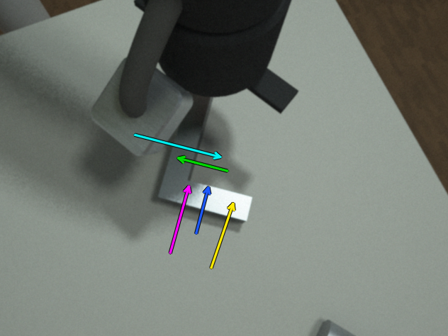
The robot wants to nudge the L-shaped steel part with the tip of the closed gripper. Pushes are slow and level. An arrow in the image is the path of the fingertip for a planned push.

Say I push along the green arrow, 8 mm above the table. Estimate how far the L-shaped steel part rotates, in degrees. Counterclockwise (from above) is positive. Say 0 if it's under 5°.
0
